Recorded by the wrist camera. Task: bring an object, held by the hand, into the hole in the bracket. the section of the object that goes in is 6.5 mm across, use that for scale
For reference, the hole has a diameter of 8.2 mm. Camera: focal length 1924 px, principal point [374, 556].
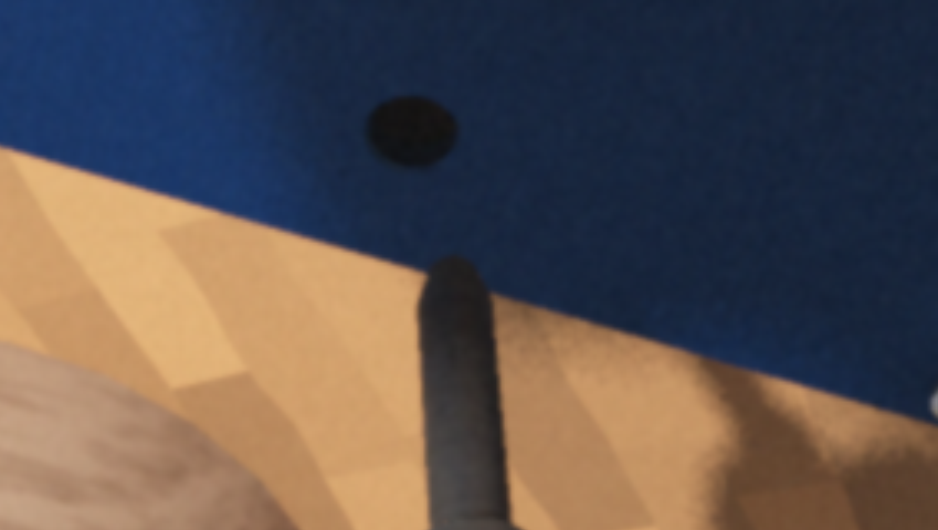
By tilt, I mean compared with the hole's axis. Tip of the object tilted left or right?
Left
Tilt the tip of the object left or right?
Right
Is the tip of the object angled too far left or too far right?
Too far left
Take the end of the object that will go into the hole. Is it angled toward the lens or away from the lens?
Toward the lens
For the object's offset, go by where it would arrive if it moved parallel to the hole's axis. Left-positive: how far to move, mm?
5 mm
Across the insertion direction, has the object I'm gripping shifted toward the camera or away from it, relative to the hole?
It has shifted toward the camera.
